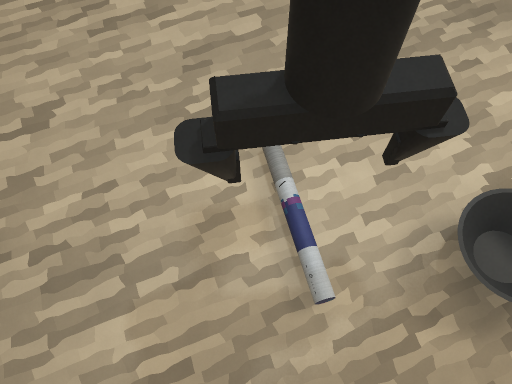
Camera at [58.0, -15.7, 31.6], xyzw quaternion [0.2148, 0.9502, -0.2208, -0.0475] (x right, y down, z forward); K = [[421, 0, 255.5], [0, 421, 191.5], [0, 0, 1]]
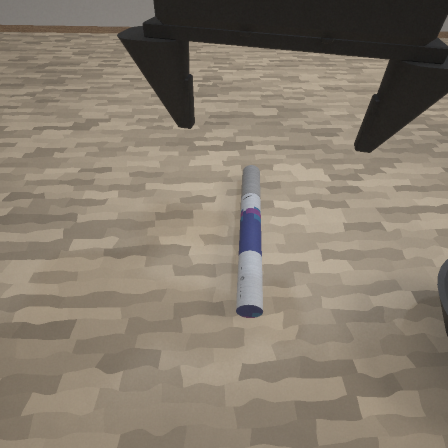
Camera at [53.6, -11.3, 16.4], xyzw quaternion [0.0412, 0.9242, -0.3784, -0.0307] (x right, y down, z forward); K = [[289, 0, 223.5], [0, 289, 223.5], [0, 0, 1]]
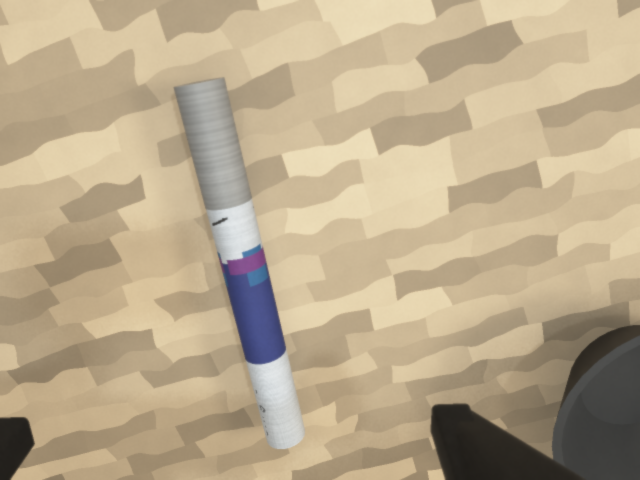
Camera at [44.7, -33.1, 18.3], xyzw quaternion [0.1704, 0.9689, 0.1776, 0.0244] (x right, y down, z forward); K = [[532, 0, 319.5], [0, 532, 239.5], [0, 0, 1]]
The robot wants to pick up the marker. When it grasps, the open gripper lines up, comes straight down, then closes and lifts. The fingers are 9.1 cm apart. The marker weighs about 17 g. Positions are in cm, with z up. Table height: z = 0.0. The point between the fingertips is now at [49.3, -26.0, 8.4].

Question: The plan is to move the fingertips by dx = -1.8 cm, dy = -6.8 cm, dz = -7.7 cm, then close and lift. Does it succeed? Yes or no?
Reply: Yes
